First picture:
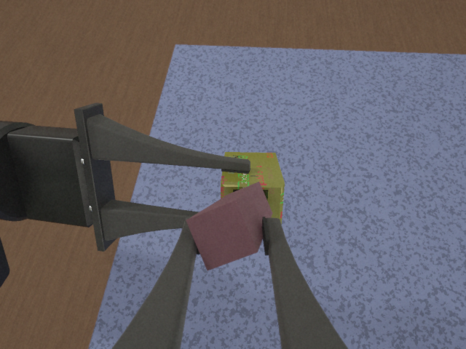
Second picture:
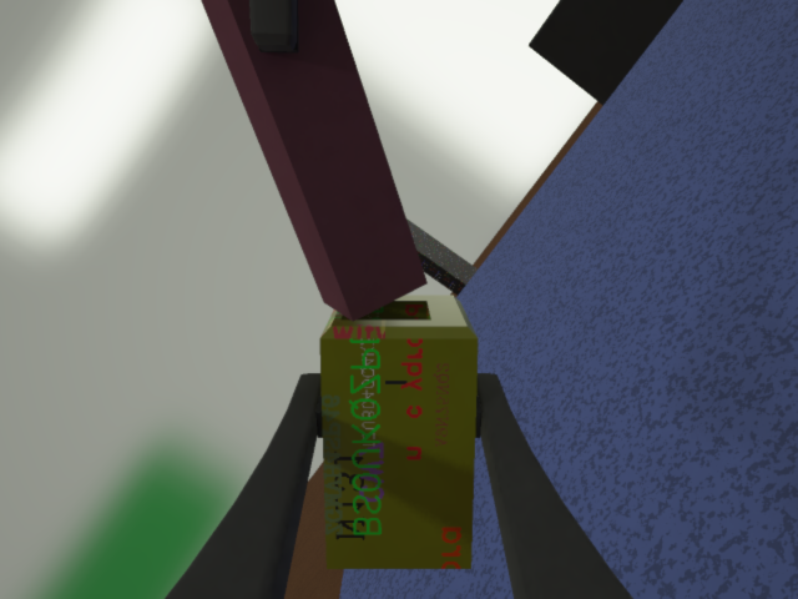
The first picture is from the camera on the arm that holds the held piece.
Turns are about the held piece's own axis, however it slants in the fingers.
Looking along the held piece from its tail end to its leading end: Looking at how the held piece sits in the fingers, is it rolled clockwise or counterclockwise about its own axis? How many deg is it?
24° counterclockwise
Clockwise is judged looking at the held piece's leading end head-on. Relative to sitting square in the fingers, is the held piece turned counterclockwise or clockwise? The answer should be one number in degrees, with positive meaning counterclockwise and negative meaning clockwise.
-24
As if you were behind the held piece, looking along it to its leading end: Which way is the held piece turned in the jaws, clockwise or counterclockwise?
counterclockwise
